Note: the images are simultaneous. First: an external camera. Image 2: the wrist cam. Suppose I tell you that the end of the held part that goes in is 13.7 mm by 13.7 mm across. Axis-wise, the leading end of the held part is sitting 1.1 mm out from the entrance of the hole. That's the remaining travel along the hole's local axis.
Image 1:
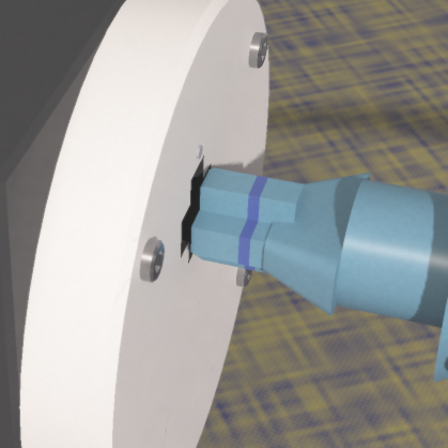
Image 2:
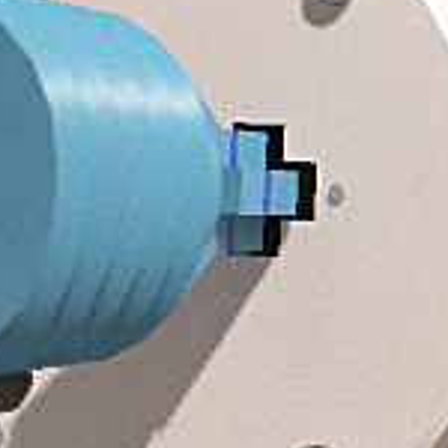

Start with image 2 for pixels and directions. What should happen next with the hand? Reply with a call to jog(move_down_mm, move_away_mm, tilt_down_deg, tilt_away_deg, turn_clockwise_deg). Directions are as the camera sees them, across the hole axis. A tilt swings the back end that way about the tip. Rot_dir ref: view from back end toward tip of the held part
jog(-0.2, -0.6, 0, 0, 0)

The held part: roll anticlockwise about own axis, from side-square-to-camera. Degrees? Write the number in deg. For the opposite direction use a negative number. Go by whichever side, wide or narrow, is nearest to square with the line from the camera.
0
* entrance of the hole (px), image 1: (196, 209)
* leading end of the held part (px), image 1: (203, 213)
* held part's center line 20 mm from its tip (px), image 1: (338, 239)
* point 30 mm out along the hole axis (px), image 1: (401, 249)
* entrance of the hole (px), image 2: (255, 189)
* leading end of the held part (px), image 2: (246, 191)
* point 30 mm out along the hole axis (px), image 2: (114, 184)
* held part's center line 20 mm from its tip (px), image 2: (156, 188)
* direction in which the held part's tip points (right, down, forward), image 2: [0.35, 0.04, 0.94]
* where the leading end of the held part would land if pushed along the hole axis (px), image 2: (251, 191)
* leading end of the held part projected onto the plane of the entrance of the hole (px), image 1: (196, 212)
